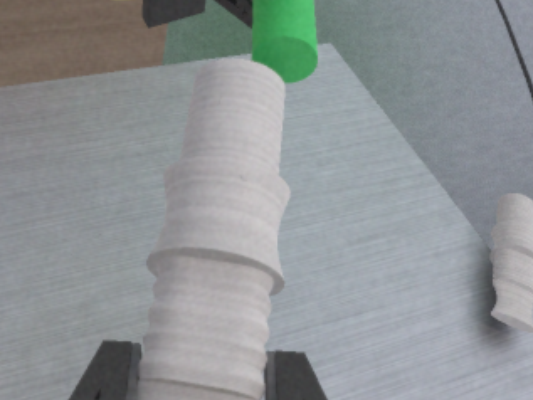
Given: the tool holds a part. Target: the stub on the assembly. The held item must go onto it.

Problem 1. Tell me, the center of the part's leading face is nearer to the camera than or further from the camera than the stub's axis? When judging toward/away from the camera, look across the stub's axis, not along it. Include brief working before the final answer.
Leading end at (239, 84), stub at (284, 60)
Gap along the axis ≈ 2.6 mm
Pushed straight on, it lands at (239, 75)
Its miss has a component of 15.3 px further from the camera
Scale that way ≈ 3.76 px/mm
Offset = 15.3 / 3.76 = 4.1 mm
So: further
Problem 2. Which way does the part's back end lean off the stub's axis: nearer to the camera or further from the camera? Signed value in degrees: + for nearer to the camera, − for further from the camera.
-9
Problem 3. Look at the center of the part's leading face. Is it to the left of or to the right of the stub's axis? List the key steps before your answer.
Leading end at (239, 84), stub at (284, 60)
Gap along the axis ≈ 2.6 mm
Pushed straight on, it lands at (239, 75)
Its miss has a component of 44.3 px to the left
Scale that way ≈ 5.34 px/mm
Offset = 44.3 / 5.34 = 8.3 mm
So: left
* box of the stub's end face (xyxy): [251, 36, 317, 83]
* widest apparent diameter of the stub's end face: 66 px
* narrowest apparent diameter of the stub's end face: 47 px
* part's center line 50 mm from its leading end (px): (201, 375)
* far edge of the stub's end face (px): (283, 83)
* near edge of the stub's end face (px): (285, 36)
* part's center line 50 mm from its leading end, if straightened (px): (225, 358)
